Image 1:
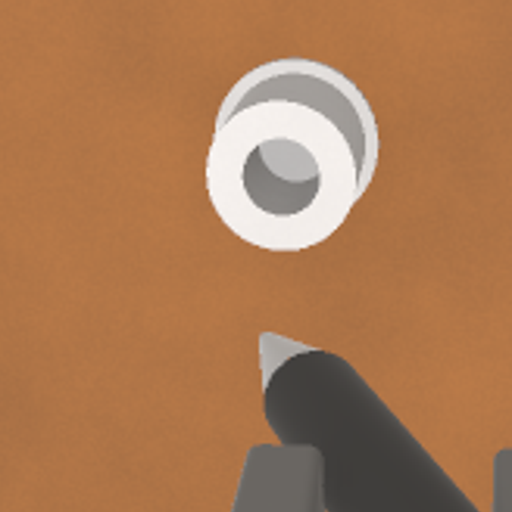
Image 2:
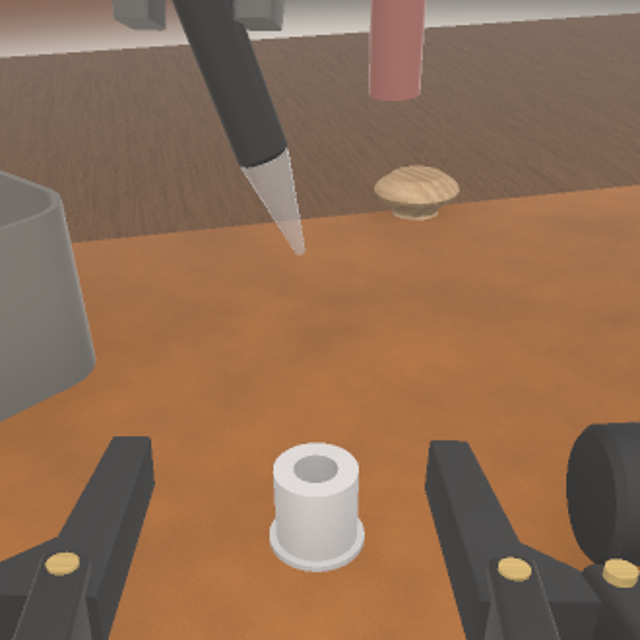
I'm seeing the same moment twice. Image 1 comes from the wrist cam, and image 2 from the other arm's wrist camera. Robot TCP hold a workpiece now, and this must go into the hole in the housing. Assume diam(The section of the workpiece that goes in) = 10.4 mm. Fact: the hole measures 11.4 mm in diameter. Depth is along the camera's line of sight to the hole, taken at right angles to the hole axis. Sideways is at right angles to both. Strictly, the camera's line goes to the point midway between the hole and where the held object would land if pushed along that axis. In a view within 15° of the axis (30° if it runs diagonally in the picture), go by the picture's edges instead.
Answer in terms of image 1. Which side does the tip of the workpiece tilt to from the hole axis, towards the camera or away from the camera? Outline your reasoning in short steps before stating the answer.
Tip at (267, 340)
50 mm back along its center line: (384, 492)
If it were straight, that would be at (207, 510)
The difference has a component of 70.2 px towards the camera
At about 9.66 px/mm, that's 70.2 / 9.66 = 7.3 mm
Its back end leans asin(7.3 / 50) = 8° that way, so its tip points away from the camera
So: away
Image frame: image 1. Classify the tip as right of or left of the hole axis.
right
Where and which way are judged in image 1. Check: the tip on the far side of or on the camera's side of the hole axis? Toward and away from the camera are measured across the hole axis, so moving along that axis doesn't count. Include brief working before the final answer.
Image 1: tip at (267, 340), hole at (281, 177)
Image 2: tip at (300, 253), hole at (315, 468)
Let g be the gap along the axis, d the offset away from image 1's camera, and s the offset to the right in image 1
s ≈ 6.2 mm
In image 1 it looks 18.0 mm out along the axis: 0.25 g + 0.97 d - 0.05 s = 18.0
In image 2 it looks 47.5 mm out along the axis: 0.78 g + 0.52 d + 0.35 s = 47.5
Solving: g = 55.0 mm, d = 4.7 mm
So: far side
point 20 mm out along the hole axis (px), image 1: (265, 211)
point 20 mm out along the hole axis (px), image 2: (314, 404)
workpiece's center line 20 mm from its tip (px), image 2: (267, 165)
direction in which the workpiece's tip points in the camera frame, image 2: [0.36, 0.77, 0.53]
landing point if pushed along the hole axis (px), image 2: (305, 451)
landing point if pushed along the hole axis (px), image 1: (309, 221)
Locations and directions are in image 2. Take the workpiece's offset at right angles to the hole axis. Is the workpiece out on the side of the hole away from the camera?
Yes
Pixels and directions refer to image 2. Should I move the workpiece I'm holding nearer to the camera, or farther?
I should move it nearer.
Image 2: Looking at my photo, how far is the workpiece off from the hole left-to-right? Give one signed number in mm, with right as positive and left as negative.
-2.5 mm
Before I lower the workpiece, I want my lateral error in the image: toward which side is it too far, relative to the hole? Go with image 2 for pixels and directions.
The left.
